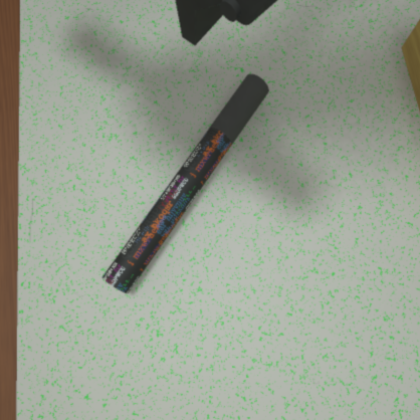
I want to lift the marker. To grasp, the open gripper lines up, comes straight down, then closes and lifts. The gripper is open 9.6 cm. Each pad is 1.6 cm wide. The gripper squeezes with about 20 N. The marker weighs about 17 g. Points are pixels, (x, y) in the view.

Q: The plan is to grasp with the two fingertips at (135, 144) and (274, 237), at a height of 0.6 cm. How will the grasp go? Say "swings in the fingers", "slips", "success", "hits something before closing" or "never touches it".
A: success
